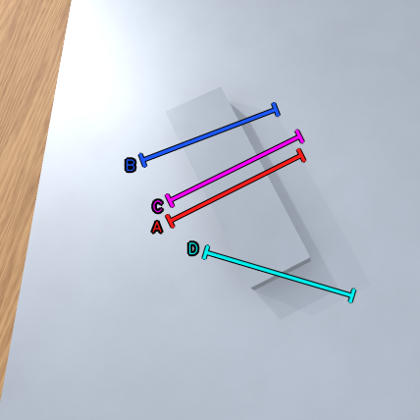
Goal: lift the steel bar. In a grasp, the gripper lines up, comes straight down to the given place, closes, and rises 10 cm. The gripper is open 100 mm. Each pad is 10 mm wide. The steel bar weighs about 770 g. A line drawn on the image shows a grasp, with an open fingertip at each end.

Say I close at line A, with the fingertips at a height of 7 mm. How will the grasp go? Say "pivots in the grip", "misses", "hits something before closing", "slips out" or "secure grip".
secure grip
